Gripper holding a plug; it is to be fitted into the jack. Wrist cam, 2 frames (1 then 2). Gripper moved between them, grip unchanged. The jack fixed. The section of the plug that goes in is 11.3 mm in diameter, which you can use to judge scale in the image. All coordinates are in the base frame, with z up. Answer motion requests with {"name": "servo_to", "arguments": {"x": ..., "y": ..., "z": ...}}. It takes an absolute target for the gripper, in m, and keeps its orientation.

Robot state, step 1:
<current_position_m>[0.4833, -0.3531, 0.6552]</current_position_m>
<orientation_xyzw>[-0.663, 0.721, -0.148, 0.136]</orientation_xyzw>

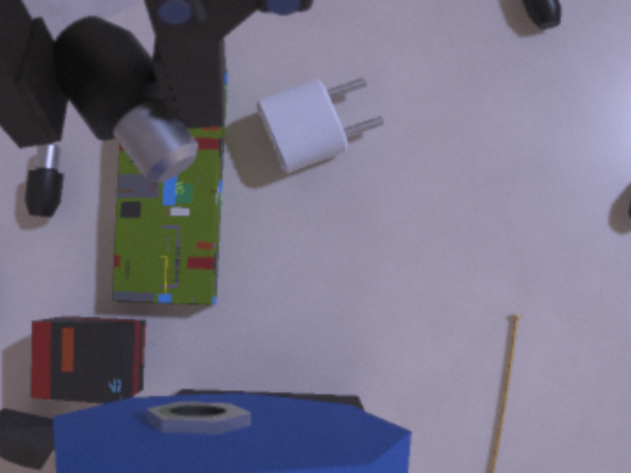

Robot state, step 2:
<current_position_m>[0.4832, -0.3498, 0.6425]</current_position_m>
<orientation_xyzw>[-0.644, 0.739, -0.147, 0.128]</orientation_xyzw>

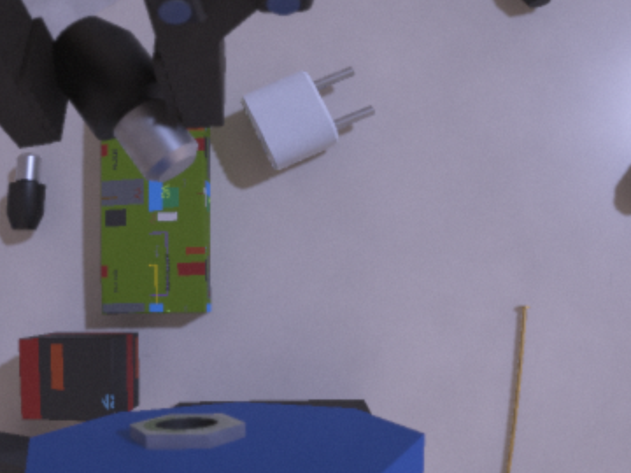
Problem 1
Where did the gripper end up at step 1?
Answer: [0.4833, -0.3531, 0.6552]

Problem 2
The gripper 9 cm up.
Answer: {"name": "servo_to", "arguments": {"x": 0.4832, "y": -0.3498, "z": 0.7325}}
